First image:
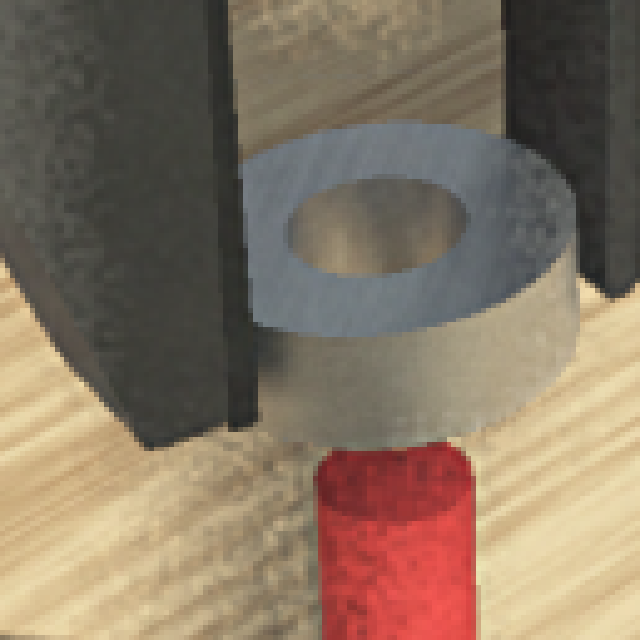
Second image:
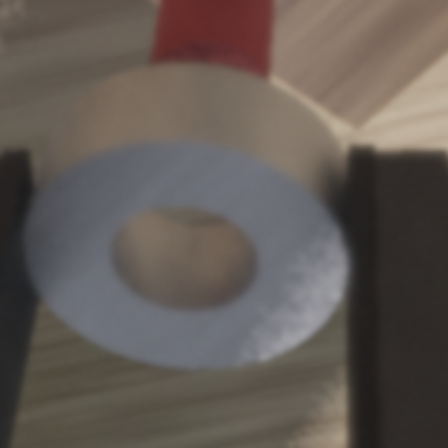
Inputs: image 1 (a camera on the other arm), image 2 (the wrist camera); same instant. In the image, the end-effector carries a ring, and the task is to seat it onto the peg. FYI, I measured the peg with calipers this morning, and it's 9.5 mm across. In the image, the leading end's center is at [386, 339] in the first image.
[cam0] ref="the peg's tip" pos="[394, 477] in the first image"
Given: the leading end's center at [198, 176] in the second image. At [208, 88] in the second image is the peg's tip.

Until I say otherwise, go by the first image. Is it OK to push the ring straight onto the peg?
No. Tilt the ring's back end 2° to the right, pivoting on its leading end. Then guide it straight on.
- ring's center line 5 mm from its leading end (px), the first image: [379, 264]
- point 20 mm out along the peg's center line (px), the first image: [381, 174]
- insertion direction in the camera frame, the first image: [0.07, 0.74, 0.66]
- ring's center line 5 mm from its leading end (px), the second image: [189, 230]
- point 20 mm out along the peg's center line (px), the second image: [185, 299]
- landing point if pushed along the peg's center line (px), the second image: [208, 85]
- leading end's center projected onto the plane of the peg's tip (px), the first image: [392, 475]
